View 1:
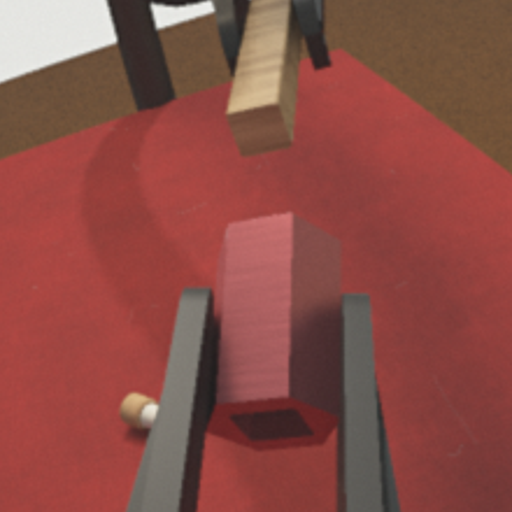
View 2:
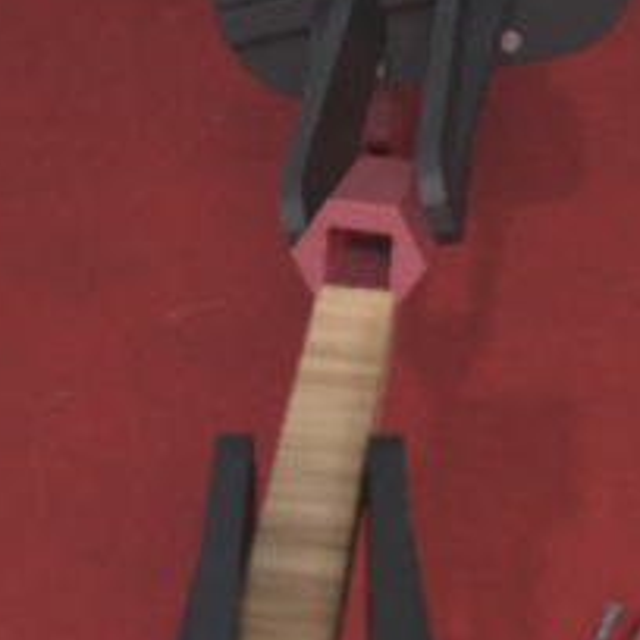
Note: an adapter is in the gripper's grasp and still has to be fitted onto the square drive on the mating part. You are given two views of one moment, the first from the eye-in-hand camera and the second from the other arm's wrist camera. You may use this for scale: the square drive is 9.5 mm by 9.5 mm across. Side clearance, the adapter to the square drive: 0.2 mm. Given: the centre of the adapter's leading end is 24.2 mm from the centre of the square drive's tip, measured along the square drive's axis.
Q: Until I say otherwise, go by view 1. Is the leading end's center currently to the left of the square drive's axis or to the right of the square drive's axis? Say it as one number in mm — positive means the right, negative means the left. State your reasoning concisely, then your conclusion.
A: Leading end at (278, 248), square drive at (259, 130)
Gap along the axis ≈ 24.2 mm
Pushed straight on, it lands at (286, 162)
Its miss has a component of 30.7 px to the right
Scale that way ≈ 5.69 px/mm
Offset = 30.7 / 5.69 = 5.4 mm
Answer: 5.4

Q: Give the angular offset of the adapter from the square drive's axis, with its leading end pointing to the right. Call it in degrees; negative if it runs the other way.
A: -3

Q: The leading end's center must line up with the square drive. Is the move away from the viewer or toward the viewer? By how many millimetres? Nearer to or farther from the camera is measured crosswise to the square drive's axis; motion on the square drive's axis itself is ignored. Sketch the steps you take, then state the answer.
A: View 1: leading end at (278, 248), square drive at (259, 130)
View 2: leading end at (358, 261), square drive at (356, 319)
Let g be the gap along the axis, d the offset away from view 1's camera, and s the offset to the right in view 1
s ≈ 5.4 mm
In view 1 it looks 17.9 mm out along the axis: 0.53 g + 0.84 d - 0.03 s = 17.9
In view 2 it looks 8.4 mm out along the axis: 0.61 g - 0.68 d - 0.41 s = 8.4
Solving: g = 24.3 mm, d = 6.2 mm
Answer: 6.2 mm toward

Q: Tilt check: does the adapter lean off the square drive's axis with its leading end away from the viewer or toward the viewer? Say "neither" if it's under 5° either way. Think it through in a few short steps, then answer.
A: If it were straight, the adapter would be seen about 39° from end-on
It's seen about 56° from end-on
Its rear end leans 56 - 39 = 17° away from the viewer, so its leading end points toward the viewer
Answer: toward

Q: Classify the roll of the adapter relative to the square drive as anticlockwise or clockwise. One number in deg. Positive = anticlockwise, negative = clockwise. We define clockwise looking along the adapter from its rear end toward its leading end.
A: 0
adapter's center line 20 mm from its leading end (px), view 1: (274, 361)
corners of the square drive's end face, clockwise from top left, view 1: (225, 114), (277, 102), (293, 147), (241, 158)
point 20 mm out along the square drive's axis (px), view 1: (249, 198)
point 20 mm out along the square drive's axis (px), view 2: (374, 234)
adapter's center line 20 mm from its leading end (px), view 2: (378, 224)
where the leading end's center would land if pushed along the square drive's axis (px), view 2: (334, 363)

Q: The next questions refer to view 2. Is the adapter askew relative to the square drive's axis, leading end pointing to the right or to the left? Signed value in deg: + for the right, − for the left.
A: -5

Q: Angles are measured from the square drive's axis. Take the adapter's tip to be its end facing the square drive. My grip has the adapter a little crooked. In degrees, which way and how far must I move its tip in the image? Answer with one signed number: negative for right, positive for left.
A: -5°
